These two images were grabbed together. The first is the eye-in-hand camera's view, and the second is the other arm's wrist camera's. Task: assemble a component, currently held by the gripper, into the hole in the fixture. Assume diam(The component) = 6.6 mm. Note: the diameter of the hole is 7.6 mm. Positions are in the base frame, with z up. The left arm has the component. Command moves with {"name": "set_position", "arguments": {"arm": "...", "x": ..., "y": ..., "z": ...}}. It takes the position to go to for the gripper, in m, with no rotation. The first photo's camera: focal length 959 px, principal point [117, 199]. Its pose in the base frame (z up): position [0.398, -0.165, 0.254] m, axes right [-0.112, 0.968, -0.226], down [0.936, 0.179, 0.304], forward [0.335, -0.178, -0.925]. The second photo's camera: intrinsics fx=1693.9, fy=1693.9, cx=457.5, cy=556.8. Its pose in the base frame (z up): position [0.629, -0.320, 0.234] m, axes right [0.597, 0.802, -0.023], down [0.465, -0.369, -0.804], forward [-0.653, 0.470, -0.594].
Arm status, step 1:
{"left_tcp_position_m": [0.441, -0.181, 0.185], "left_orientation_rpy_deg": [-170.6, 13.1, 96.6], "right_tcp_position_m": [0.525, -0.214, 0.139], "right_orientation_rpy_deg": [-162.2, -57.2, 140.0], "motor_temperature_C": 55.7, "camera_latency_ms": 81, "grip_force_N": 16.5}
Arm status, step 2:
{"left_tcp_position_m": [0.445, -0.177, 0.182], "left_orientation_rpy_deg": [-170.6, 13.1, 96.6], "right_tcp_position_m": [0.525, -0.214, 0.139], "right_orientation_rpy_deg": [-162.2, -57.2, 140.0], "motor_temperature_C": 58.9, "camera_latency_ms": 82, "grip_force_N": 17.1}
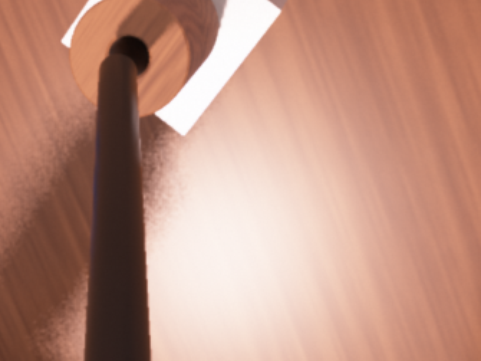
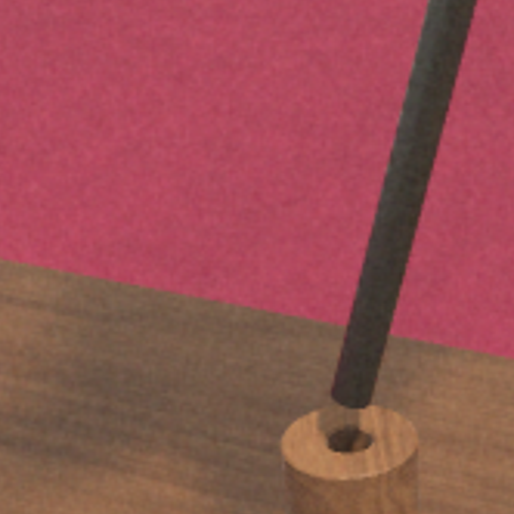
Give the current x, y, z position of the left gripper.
[0.445, -0.177, 0.182]

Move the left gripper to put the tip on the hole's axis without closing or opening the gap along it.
{"name": "set_position", "arguments": {"arm": "left", "x": 0.444, "y": -0.177, "z": 0.182}}
